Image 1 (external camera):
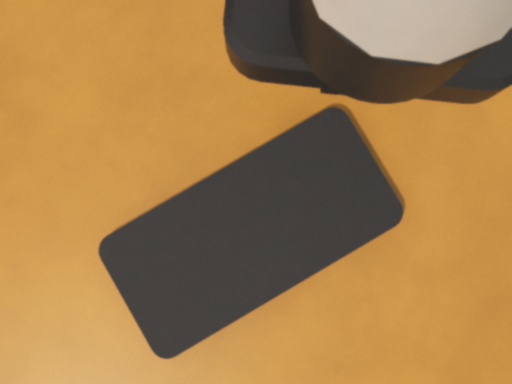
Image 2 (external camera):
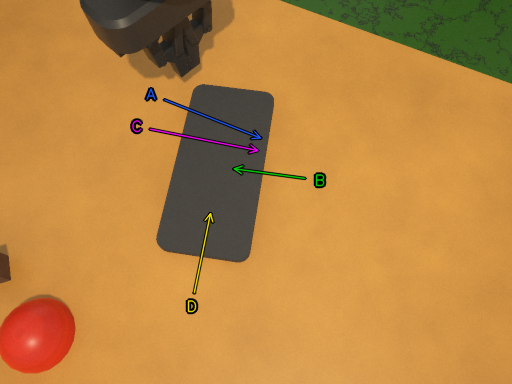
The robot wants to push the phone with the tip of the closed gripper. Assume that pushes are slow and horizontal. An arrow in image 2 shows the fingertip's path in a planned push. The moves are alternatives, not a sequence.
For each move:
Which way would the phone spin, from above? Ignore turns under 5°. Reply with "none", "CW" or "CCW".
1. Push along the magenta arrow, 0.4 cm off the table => CW
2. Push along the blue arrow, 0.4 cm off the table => CW
